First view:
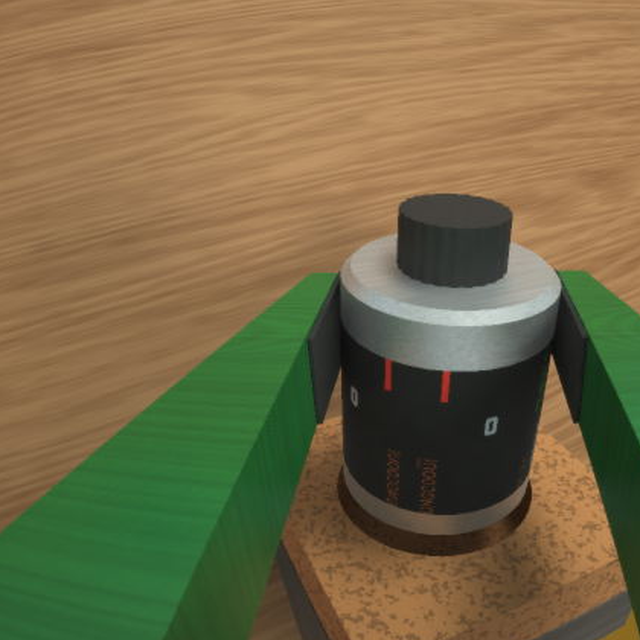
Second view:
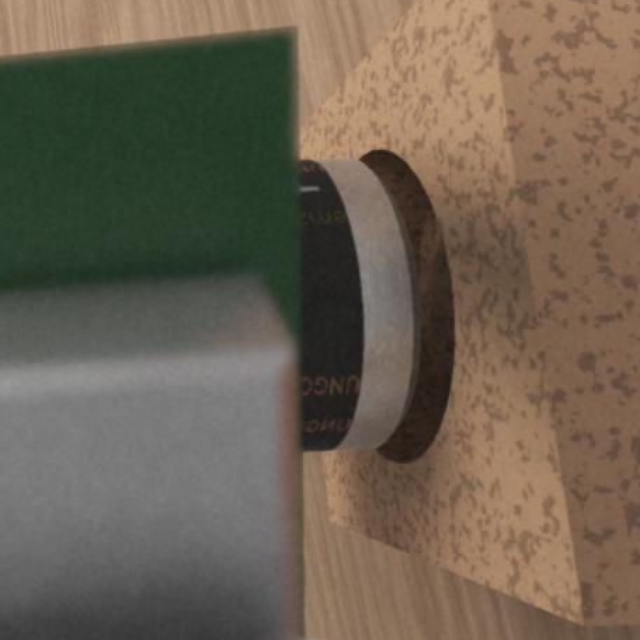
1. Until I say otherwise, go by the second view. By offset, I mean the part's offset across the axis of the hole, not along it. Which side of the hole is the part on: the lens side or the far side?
the far side
